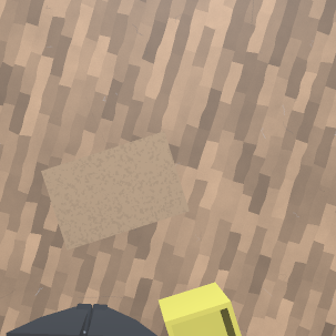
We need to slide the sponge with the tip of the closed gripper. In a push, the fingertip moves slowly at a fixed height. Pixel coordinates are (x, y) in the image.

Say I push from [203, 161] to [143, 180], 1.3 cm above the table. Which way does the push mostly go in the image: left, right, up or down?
left

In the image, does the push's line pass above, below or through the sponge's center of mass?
Through it

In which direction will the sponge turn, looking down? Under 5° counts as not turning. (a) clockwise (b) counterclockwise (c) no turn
c
